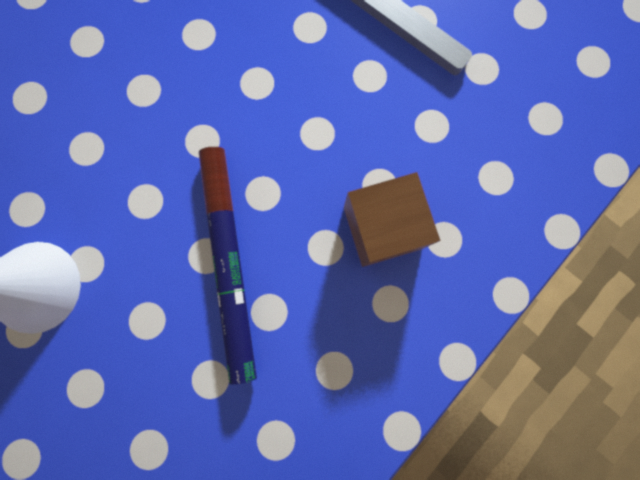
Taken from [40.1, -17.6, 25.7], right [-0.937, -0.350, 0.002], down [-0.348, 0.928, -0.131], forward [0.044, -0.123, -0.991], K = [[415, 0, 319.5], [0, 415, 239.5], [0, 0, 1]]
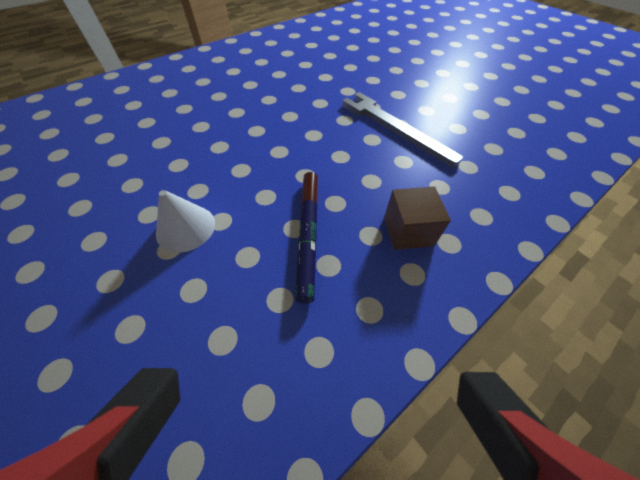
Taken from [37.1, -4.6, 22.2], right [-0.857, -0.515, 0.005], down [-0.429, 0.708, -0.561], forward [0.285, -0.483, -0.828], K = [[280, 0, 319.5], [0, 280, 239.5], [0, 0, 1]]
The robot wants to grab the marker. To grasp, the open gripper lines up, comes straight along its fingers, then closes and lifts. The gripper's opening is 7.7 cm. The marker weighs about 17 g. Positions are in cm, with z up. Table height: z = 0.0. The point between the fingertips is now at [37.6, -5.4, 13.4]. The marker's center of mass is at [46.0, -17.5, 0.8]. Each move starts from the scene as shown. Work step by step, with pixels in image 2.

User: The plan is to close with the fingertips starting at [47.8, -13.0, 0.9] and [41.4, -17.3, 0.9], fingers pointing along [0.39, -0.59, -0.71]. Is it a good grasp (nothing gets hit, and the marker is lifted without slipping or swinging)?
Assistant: Open fingertips: [263, 254] and [350, 251]
Their height above the table: 0.9 cm
Way in: clear.
The fingers overlap it by 1.3 cm from their tips.
Width at the pads: 1.5 cm
Once gripped, the pads press on it about 5° from head-on.
Weight: about 17 g
Center of mass: [308, 229]
The pads can hold that.
Answer: Yes.

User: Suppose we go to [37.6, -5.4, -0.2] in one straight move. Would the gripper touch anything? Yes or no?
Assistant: Path of the gripper's tip: [318, 386] to [318, 412]
Height above the table: 13.4 cm to -0.2 cm
After 13.2 cm, a finger hits the table at [247, 418].
Answer: Yes
